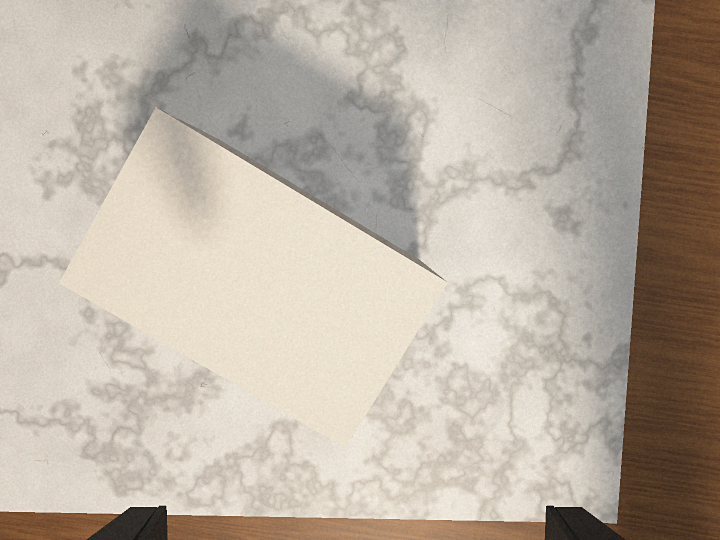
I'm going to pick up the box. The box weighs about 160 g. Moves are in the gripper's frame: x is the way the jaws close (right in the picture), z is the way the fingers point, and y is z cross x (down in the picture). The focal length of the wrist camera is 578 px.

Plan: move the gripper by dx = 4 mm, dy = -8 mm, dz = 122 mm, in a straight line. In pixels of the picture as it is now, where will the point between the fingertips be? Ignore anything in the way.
[365, 348]

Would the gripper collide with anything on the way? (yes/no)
yes
